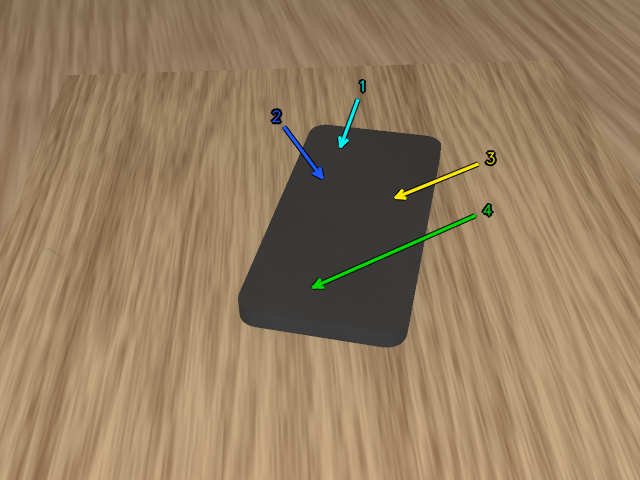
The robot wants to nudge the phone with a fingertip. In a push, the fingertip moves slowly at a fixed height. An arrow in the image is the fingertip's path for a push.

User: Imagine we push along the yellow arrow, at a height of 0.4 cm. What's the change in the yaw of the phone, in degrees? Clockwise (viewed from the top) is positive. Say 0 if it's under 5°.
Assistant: -12
